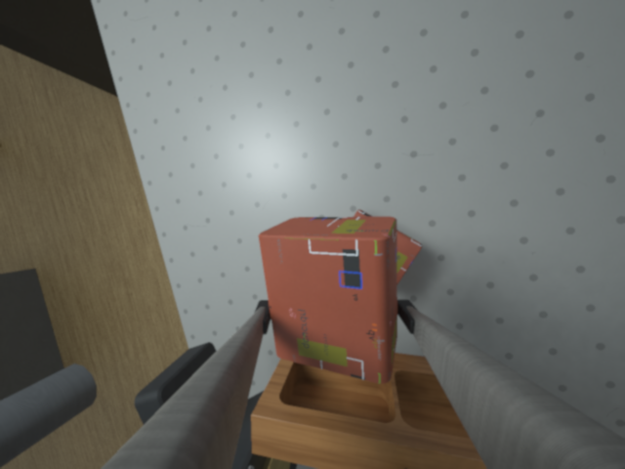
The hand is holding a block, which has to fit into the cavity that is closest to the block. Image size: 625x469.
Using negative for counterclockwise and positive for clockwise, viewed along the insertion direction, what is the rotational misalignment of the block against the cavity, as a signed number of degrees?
+12°
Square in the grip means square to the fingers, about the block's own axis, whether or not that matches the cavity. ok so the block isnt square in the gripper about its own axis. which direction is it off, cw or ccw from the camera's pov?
cw
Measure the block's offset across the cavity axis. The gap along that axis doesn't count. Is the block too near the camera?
Yes
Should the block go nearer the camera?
No
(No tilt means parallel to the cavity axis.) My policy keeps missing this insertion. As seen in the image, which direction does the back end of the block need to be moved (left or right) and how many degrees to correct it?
Right, 5 degrees
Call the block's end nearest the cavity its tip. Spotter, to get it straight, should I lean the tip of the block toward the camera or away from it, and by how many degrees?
Toward the camera, 8°
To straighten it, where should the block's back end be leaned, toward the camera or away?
It should be leaned away from the camera.
